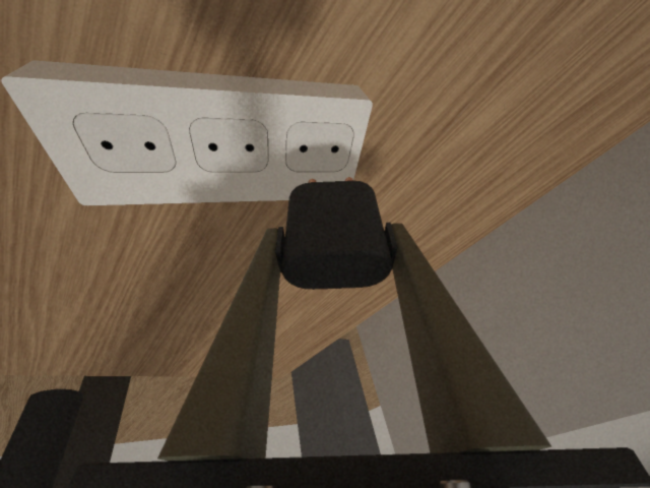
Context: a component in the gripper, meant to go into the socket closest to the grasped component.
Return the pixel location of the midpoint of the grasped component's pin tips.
(330, 180)

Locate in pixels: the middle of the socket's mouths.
(319, 149)

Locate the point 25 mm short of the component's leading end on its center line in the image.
(332, 213)

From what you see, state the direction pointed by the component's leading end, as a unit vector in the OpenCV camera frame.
[-0.02, -0.73, 0.69]

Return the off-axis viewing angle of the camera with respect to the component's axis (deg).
35°

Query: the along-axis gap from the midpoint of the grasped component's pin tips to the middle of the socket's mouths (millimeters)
29.8 mm

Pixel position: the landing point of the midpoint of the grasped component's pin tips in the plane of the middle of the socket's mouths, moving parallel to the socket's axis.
(319, 151)

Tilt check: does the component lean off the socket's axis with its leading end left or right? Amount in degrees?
right, 10°

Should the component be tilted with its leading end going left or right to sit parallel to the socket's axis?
left

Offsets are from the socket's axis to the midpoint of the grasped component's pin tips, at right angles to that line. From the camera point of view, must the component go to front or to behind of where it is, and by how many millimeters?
To front, 1.4 mm

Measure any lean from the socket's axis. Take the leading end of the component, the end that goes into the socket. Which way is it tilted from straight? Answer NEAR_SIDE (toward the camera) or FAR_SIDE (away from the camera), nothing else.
FAR_SIDE

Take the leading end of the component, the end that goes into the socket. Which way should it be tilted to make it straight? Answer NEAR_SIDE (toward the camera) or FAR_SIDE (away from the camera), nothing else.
NEAR_SIDE

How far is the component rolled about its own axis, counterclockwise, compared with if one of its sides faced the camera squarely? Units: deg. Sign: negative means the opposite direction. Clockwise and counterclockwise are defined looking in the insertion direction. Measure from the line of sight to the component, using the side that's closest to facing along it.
-2

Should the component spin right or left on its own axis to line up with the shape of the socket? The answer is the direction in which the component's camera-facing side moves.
right

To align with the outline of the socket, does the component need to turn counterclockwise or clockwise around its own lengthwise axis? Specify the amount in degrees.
clockwise, 10°
